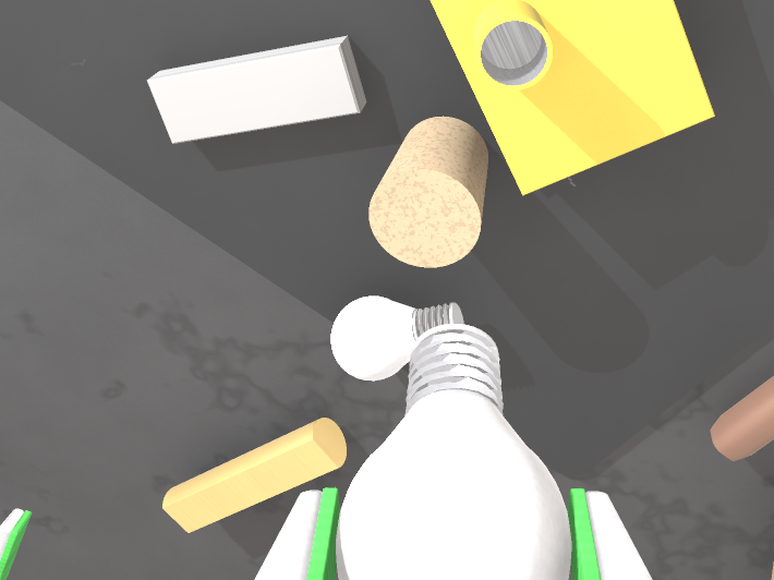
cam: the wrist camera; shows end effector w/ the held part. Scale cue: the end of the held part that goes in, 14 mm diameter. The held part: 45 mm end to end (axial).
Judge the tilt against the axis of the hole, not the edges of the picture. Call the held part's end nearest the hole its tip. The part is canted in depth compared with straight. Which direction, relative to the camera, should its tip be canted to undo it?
Away from the camera
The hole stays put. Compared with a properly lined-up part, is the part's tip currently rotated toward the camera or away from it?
The tip is rotated 8° toward the camera.
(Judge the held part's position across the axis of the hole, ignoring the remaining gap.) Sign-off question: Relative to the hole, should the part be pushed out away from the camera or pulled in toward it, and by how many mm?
In toward the camera, 23.6 mm
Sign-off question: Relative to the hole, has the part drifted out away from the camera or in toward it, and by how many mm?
Out away from the camera, 23.6 mm
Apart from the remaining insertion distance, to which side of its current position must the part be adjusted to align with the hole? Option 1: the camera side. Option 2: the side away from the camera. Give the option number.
1
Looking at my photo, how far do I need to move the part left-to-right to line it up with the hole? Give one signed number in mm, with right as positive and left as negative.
+16.7 mm
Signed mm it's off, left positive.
16.7 mm
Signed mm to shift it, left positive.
-16.7 mm
